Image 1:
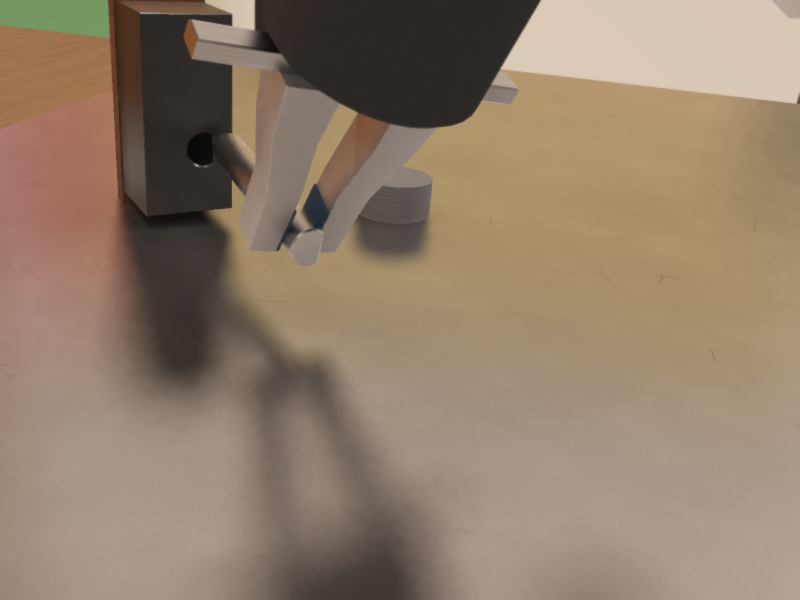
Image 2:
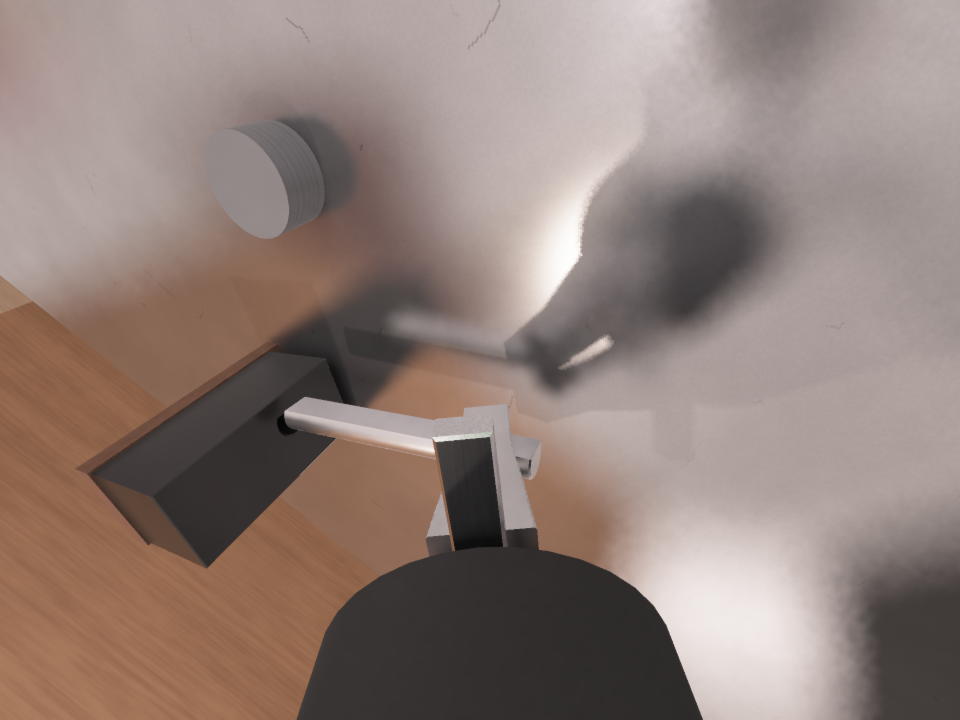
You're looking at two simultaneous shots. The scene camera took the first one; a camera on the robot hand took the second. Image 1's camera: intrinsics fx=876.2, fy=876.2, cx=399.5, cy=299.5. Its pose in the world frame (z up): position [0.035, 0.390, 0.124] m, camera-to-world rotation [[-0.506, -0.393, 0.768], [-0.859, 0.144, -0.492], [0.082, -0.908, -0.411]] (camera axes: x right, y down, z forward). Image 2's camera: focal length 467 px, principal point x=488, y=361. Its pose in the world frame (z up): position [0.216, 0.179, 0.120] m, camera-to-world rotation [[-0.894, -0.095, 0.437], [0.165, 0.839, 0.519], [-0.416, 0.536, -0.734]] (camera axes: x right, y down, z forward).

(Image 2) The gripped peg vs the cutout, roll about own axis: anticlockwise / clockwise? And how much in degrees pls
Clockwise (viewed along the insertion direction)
8° clockwise
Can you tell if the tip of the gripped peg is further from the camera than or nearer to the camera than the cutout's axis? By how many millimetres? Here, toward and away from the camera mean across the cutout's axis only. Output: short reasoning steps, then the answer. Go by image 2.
Image 2: tip at x=296, y=411, cutout at x=292, y=418
Image 1: tip at x=227, y=148, cutout at x=204, y=150
Let g be the gap along the axis, d the offset away from image 2's camera, and s the offset downward in image 2
s ≈ -2.7 mm
In image 2 it looks 0.6 mm out along the axis: 0.68 g + 0.73 d + 0.01 s = 0.6
In image 1 it looks -6.2 mm across the axis (down is positive): 0.99 d - 0.13 s = -6.2
Solving: g = 8.0 mm, d = -6.6 mm
Final answer: 6.6 mm nearer
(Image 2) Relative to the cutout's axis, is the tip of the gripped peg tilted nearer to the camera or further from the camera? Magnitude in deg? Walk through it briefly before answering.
If it were straight, the gripped peg would be seen about 43° from end-on
It's seen about 49° from end-on
Its rear end leans 49 - 43 = 6° further from the camera, so its tip points nearer to the camera
Final answer: 6° nearer
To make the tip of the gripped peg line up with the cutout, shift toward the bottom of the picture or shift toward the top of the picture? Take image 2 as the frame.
Down
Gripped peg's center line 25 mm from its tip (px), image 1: x=246, y=171
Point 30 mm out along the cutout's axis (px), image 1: x=231, y=171
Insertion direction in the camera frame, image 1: [-0.51, -0.39, 0.77]
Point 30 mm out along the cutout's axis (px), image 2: x=351, y=430
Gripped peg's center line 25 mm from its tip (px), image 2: x=352, y=422
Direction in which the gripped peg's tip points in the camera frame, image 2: [-0.93, -0.12, 0.34]
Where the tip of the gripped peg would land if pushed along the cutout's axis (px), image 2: x=281, y=408
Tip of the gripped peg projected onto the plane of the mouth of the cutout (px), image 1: x=220, y=143
